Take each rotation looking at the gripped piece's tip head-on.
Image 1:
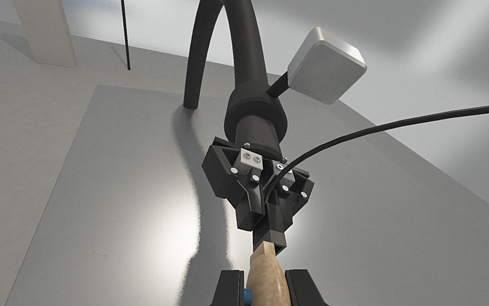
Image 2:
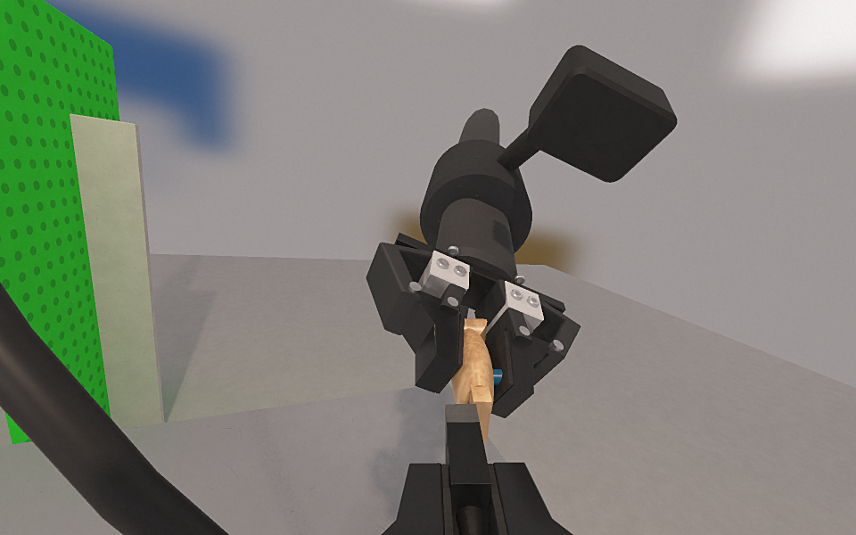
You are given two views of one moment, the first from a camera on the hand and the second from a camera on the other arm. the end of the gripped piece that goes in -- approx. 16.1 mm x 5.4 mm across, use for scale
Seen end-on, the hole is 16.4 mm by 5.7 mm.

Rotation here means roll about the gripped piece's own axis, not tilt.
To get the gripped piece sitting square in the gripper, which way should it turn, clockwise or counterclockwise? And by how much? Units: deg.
22 deg clockwise
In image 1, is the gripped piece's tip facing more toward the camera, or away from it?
Away
